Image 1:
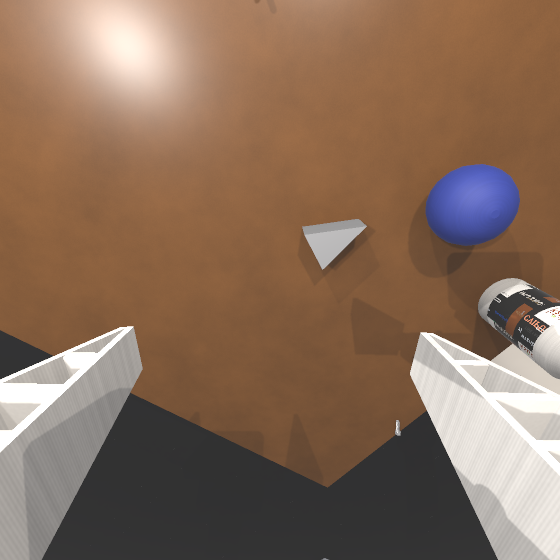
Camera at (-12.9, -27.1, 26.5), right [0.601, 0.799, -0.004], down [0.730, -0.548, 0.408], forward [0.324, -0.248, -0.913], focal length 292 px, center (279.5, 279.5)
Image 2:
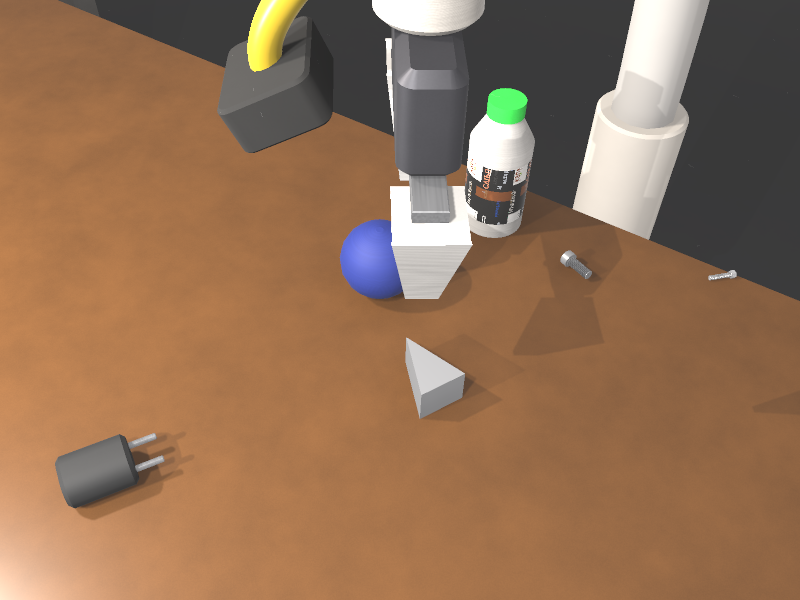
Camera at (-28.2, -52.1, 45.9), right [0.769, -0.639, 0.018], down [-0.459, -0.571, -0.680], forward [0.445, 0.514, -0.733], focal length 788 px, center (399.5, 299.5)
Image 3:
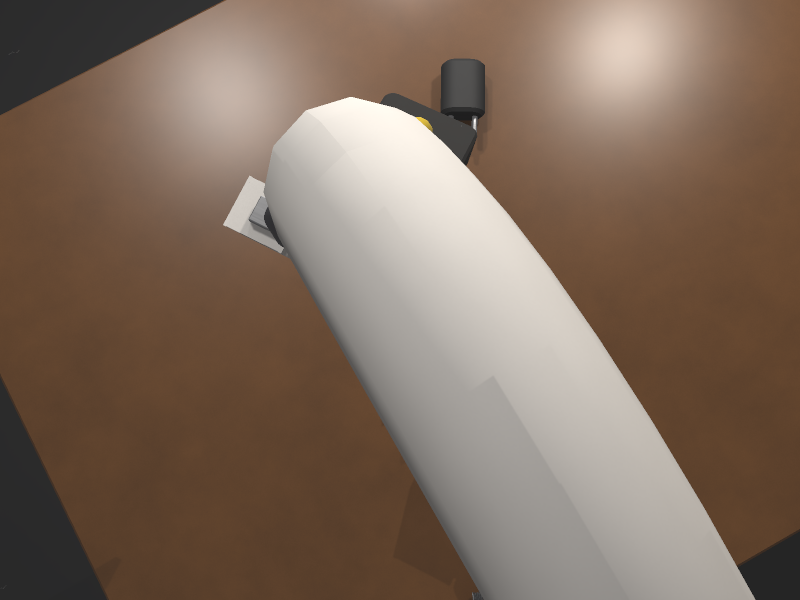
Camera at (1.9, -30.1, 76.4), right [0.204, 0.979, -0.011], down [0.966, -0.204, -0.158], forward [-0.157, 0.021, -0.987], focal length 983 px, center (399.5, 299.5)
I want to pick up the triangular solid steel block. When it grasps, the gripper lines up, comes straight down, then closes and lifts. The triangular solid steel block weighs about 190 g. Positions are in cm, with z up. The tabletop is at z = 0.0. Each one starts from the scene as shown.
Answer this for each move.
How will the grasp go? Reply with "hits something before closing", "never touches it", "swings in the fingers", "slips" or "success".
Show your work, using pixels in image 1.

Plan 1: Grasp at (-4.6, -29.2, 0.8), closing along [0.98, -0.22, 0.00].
Open fingertips: (299, 201) and (332, 281)
Their height above the table: 0.8 cm
Way in: clear.
The fingers overlap it by 2.0 cm from their tips.
Width at the pads: 3.5 cm
Once gripped, the pads press on it head-on.
Weight: about 190 g
Center of mass: (328, 239), 1.3 cm horizontally from the middle of where it's gripped
The pads can hold that.
Answer: success

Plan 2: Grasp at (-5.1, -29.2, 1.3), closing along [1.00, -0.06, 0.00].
Open fingertips: (288, 201) and (336, 277)
Their height above the table: 1.3 cm
Way in: clear.
The fingers overlap it by 1.5 cm from their tips.
Width at the pads: 3.4 cm
Once gripped, the pads press on it head-on.
Weight: about 190 g
Center of mass: (328, 239), 1.3 cm horizontally from the middle of where it's gripped
The pads can hold that.
Answer: success

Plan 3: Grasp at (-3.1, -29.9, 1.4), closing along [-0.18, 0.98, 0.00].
Open fingertips: (289, 293) and (355, 231)
Their height above the table: 1.4 cm
Way in: a finger hits the triangular solid steel block at (352, 229).
Answer: hits something before closing

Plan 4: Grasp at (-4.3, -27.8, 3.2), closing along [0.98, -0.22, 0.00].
Open fingertips: (318, 198) and (352, 286)
Their height above the table: 3.2 cm
Way in: clear.
Between the pads: nothing. They close 0.4 cm short of it.
Answer: never touches it

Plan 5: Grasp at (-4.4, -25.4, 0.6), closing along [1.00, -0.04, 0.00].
Open fingertips: (329, 180) and (374, 257)
Their height above the table: 0.6 cm
Way in: clear.
The fingers overlap it by 2.2 cm from their tips.
Width at the pads: 1.1 cm
Once gripped, the pads press on it about 20° from head-on.
Weight: about 190 g
Center of mass: (328, 239), 2.5 cm horizontally from the middle of where it's gripped
The pads can hold that.
Answer: success

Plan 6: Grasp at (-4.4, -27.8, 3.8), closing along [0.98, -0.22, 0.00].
Open fingertips: (318, 199) and (353, 289)
Their height above the table: 3.8 cm
Way in: clear.
Between the pads: nothing. They close 1.0 cm short of it.
Answer: never touches it
